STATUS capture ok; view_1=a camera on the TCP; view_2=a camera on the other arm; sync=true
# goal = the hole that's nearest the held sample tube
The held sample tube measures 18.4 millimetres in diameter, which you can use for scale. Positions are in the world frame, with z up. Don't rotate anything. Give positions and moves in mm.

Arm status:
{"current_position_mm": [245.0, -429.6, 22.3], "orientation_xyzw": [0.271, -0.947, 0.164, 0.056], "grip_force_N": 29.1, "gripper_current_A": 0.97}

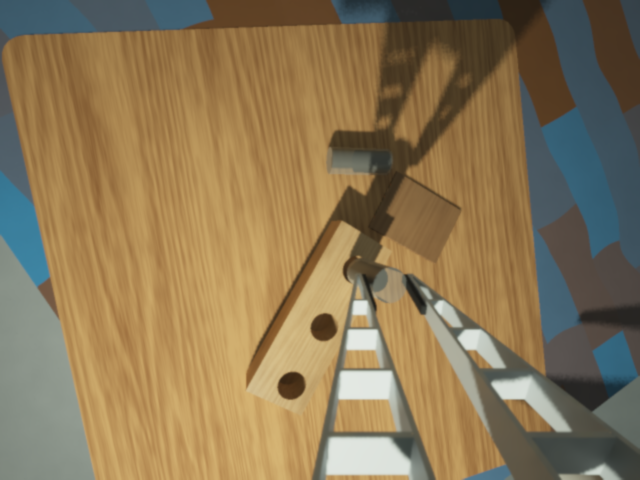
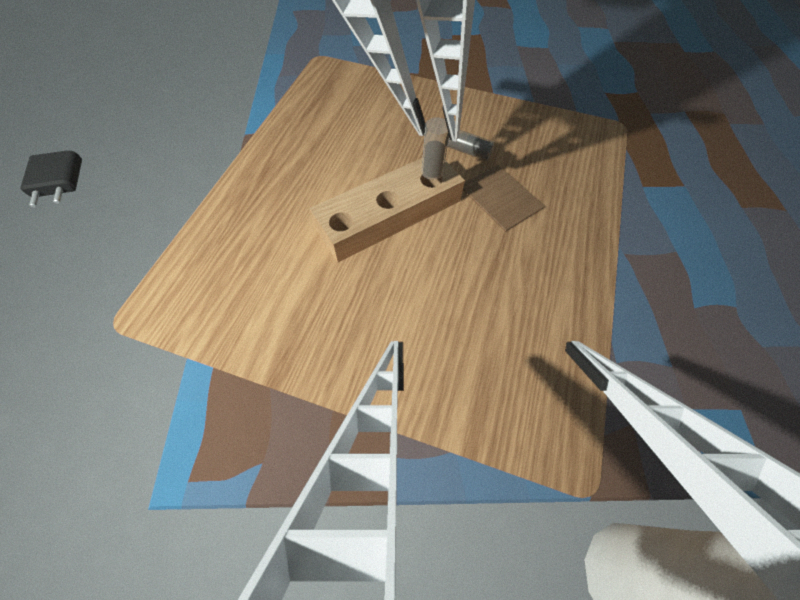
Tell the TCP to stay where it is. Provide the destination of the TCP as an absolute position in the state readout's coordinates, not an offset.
[245.0, -429.6, 22.3]
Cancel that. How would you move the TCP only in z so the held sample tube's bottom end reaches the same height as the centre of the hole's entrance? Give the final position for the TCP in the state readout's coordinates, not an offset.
[245.0, -429.6, 14.6]
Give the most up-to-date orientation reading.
[0.271, -0.947, 0.164, 0.056]
